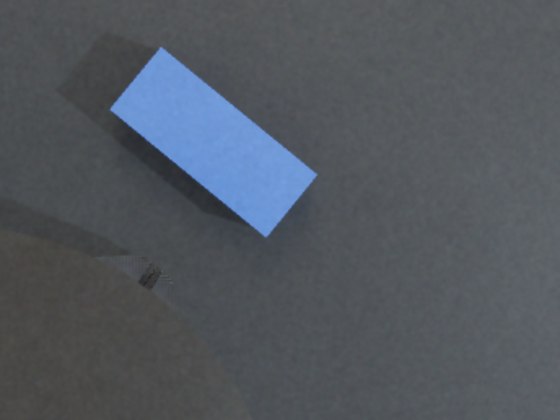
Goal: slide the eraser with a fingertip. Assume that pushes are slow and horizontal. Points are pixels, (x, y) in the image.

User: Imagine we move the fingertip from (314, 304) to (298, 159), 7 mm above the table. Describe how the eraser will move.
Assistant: It slides, and turns counterclockwise by about 15° (seen from above).
